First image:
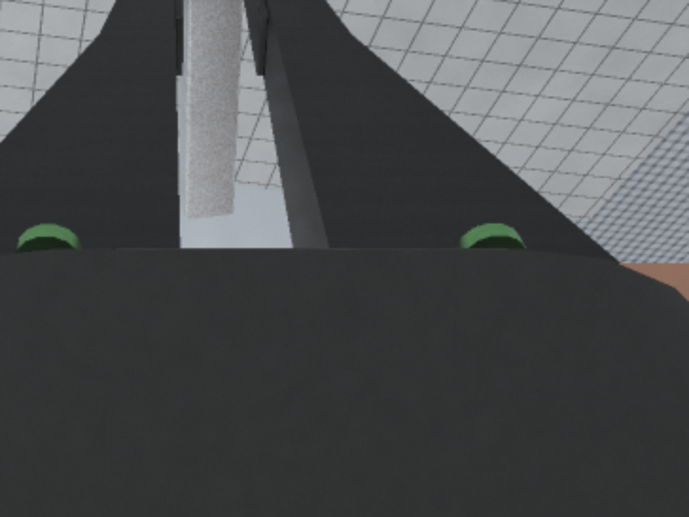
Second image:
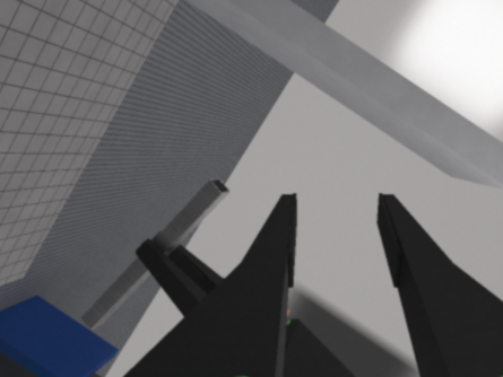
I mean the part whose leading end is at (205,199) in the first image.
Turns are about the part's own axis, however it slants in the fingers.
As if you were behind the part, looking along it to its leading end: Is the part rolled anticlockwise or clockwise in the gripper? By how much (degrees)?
9° anticlockwise

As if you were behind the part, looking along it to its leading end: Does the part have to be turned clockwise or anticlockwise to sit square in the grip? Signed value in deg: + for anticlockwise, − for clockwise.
-9

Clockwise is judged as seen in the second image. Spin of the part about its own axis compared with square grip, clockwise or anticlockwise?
clockwise

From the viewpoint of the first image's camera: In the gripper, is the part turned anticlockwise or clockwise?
anticlockwise
